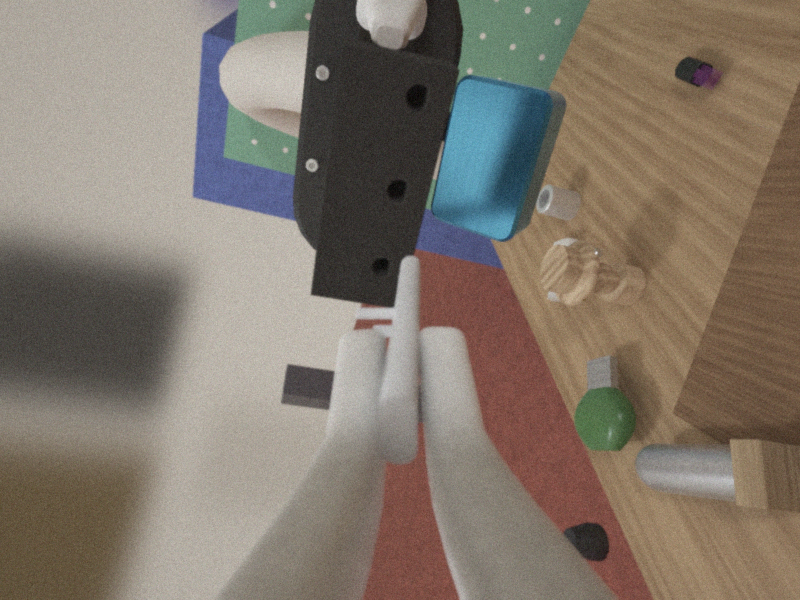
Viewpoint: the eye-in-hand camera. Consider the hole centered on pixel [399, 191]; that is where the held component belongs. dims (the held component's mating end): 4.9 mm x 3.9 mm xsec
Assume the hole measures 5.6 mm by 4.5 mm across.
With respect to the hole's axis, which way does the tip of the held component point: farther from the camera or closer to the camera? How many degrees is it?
13° farther
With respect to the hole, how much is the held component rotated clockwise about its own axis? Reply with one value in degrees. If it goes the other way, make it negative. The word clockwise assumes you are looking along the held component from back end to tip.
-13
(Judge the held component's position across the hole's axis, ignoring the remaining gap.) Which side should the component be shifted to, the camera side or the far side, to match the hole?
The camera side, 9 mm.
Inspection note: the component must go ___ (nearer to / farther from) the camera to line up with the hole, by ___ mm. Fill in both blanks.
Nearer to, 9 mm
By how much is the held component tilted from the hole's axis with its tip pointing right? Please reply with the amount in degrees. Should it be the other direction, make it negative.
3
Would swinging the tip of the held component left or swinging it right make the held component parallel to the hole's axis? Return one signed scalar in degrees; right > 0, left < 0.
-3
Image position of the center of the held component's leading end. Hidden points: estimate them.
(411, 266)
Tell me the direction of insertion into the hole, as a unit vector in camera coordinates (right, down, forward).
[-0.02, -0.54, 0.84]
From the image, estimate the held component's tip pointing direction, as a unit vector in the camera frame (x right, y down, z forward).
[0.05, -0.34, 0.94]
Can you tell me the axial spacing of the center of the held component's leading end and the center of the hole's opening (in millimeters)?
22
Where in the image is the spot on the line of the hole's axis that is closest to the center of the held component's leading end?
(401, 228)
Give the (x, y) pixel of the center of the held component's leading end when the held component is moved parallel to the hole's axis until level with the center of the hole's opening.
(408, 225)
